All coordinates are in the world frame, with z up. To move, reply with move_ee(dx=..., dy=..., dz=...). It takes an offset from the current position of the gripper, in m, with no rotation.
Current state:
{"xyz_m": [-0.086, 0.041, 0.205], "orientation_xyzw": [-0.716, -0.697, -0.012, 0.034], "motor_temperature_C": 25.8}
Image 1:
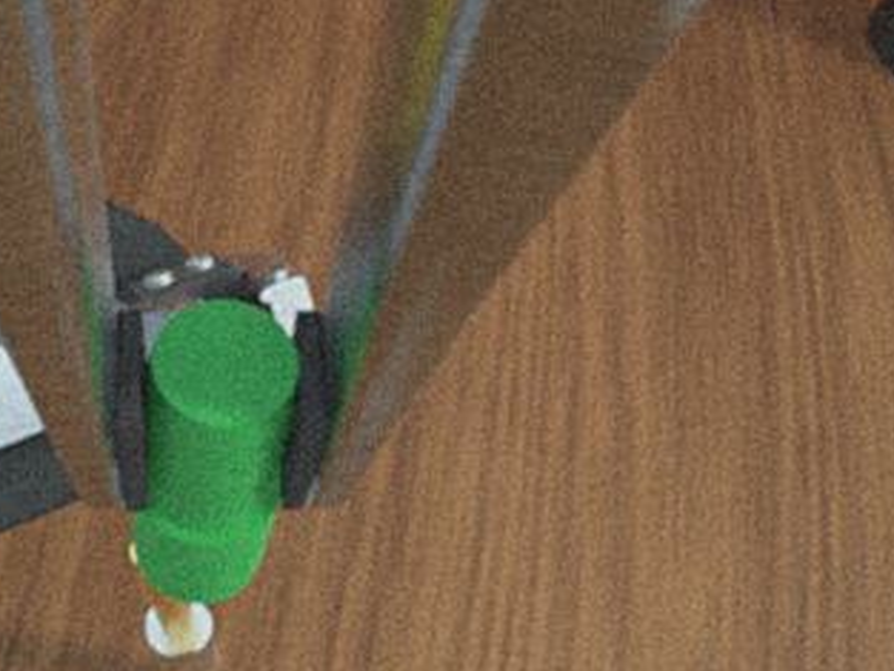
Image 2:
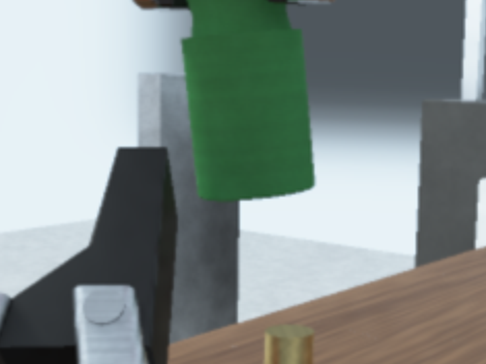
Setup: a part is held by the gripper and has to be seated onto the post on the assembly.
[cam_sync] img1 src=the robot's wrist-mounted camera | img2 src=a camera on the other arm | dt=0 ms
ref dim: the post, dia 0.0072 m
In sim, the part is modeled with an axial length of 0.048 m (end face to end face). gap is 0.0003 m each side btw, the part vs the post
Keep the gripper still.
move_ee(dx=0.000, dy=0.000, dz=0.000)
